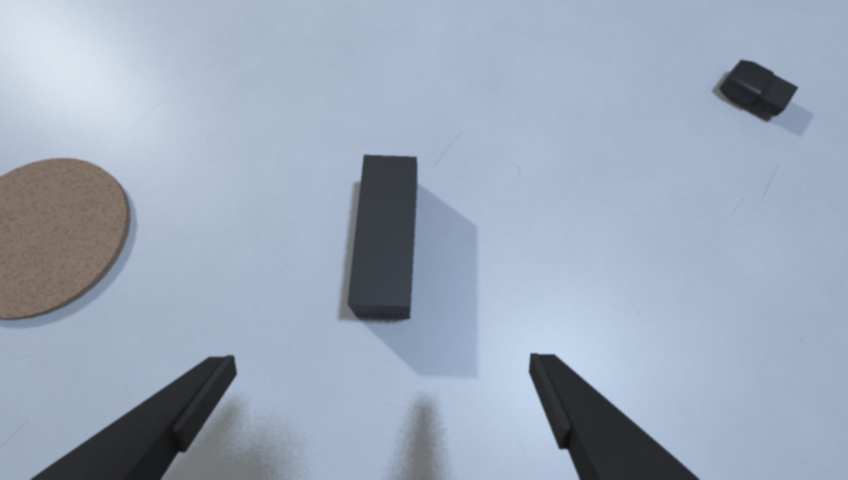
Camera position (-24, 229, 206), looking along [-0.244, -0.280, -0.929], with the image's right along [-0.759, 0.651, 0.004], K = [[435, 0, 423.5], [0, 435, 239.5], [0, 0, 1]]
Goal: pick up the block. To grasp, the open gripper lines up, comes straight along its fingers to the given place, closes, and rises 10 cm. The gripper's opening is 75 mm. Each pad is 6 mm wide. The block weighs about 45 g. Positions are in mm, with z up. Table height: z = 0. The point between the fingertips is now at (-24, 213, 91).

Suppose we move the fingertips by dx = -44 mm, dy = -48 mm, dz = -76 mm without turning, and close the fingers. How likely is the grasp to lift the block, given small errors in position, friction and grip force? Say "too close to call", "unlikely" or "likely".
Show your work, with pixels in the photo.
Open fingertips: (327, 238) and (484, 237)
Their height above the table: 15 mm
Way in: clear.
The fingers overlap it by 17 mm from their tips.
Width at the pads: 26 mm
Once gripped, the pads press on it head-on.
Weight: about 45 g
Center of mass: (386, 236)
The pads can hold that.
Answer: likely

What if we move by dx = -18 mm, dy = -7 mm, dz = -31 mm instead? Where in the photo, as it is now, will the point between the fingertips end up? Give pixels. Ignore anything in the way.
(419, 319)

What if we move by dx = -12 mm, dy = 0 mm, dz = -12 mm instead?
(417, 340)
